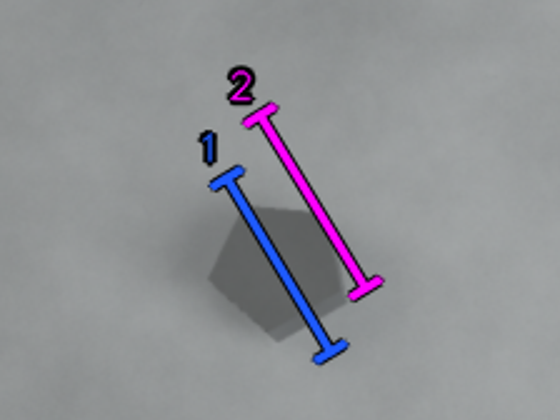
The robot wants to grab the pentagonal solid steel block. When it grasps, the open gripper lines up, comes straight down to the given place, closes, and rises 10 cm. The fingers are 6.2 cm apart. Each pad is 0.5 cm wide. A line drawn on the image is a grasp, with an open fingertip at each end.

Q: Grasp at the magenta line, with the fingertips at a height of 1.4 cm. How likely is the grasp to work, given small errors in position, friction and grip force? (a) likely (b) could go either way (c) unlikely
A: c
